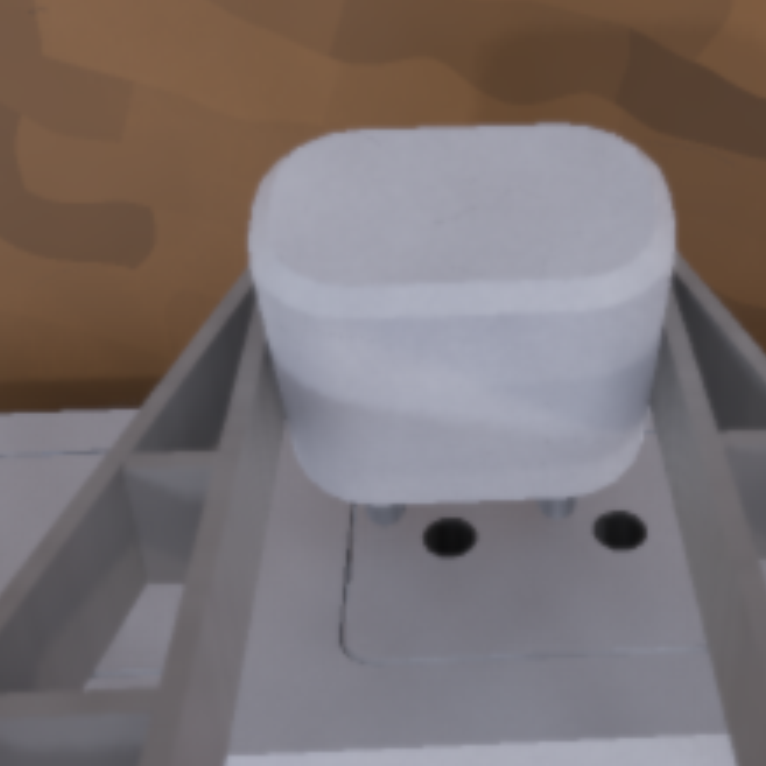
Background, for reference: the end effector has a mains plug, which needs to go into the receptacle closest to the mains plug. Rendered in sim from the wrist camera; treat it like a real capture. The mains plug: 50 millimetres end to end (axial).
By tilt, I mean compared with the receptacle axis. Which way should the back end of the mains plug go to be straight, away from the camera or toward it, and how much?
Away from the camera, 17.3 degrees.
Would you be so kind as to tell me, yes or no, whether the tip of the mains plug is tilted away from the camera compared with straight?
Yes
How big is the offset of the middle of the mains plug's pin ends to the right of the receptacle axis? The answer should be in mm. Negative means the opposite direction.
-7.1
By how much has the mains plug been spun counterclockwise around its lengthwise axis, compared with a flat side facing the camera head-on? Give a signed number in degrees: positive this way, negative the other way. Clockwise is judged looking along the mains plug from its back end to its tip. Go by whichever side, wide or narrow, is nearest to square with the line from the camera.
0.0
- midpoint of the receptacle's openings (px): [535, 533]
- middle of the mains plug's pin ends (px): [471, 506]
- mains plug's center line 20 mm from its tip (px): [468, 406]
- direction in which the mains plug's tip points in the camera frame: [0.00, 0.69, 0.73]
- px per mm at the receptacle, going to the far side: 6.6
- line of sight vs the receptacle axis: 44.7 degrees
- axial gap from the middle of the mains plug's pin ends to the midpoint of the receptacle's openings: 2.8 mm
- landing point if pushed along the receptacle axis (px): [472, 525]
